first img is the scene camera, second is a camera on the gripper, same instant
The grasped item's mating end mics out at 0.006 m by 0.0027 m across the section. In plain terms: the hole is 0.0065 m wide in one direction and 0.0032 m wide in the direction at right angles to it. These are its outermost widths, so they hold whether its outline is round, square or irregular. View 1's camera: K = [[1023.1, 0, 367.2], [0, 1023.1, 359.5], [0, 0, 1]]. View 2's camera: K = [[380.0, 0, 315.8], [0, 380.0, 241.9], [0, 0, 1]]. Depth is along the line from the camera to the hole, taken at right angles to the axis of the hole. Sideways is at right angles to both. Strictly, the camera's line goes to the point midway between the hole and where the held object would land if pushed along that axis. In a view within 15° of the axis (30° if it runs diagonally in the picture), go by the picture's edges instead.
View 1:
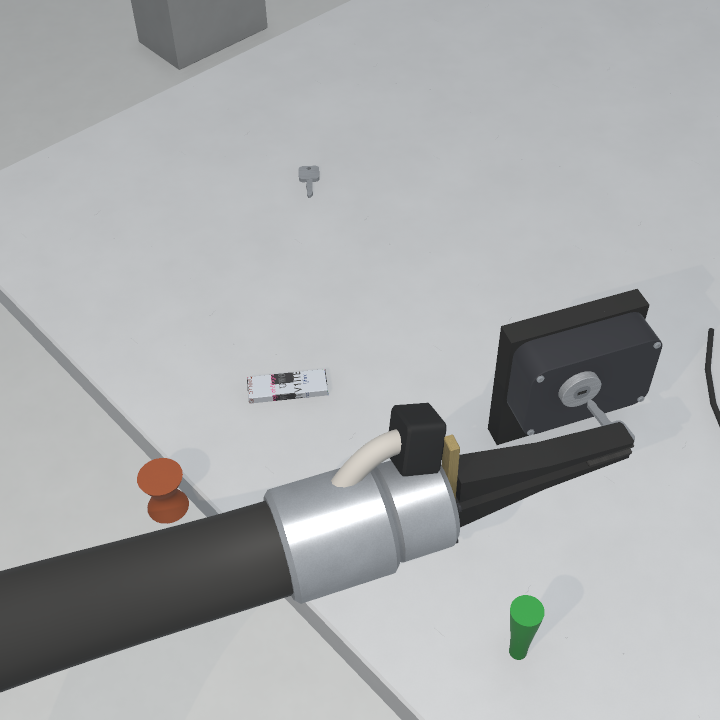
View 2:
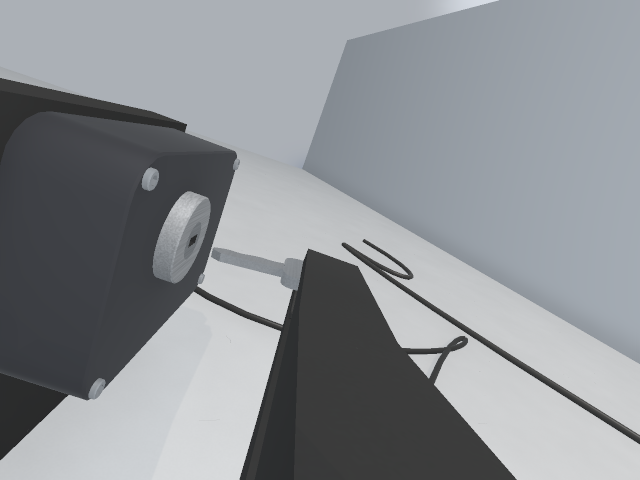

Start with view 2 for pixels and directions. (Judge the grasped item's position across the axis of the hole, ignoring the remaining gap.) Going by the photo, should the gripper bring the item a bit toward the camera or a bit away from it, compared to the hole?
A bit toward the camera, 2.5 mm.

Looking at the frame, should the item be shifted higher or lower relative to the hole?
Higher

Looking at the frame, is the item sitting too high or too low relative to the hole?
Too low

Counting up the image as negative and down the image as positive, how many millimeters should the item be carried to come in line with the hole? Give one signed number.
-1.3 mm

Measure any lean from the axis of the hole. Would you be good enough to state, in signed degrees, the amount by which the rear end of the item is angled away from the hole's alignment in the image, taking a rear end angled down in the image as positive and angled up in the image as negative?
-5°

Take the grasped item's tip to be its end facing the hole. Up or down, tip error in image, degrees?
Down 5°

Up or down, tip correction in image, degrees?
Up 5°
